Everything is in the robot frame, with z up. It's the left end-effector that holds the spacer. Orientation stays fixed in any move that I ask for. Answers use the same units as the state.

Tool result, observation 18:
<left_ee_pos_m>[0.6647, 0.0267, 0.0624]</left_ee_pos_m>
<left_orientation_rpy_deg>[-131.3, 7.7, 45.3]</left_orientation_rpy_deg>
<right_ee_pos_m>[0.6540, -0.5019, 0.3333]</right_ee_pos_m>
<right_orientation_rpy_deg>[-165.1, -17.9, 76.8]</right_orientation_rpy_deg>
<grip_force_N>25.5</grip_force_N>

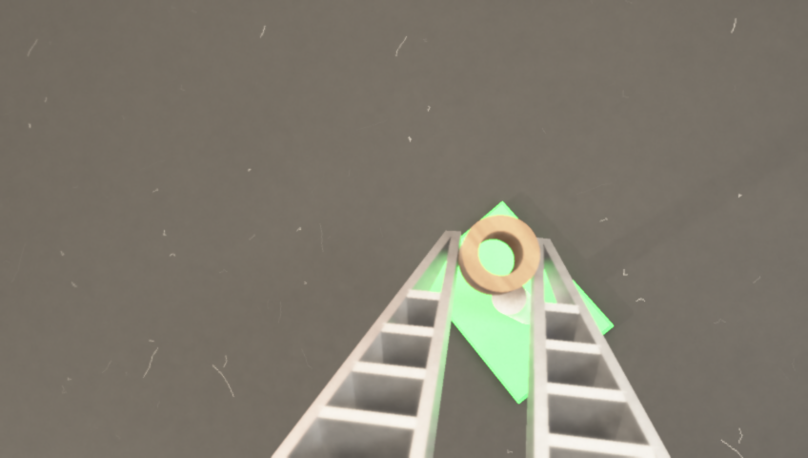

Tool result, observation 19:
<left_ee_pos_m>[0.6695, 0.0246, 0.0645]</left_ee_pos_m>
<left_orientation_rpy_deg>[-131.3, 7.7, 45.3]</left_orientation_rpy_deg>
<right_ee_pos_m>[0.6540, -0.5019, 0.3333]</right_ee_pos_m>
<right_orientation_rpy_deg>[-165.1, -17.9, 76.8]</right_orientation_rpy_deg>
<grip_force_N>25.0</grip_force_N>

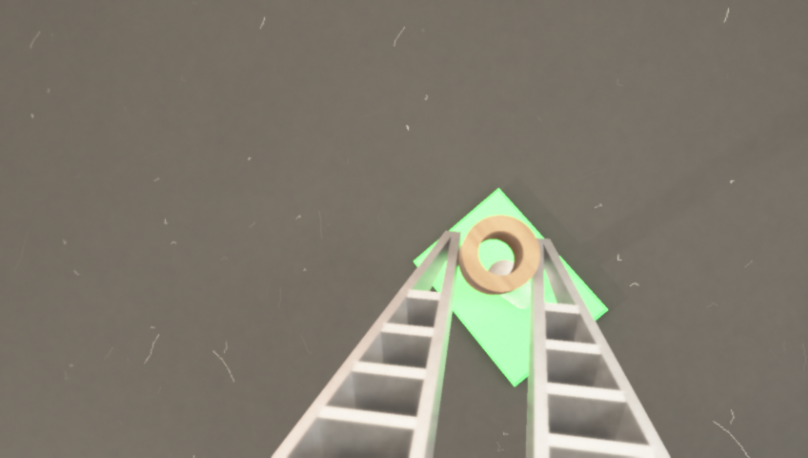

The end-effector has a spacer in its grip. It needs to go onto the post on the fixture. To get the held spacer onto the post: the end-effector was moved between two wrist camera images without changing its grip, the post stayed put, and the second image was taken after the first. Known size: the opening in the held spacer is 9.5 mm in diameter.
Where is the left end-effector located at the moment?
[0.6695, 0.0246, 0.0645]

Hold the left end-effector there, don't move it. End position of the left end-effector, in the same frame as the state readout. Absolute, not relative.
[0.6695, 0.0246, 0.0645]
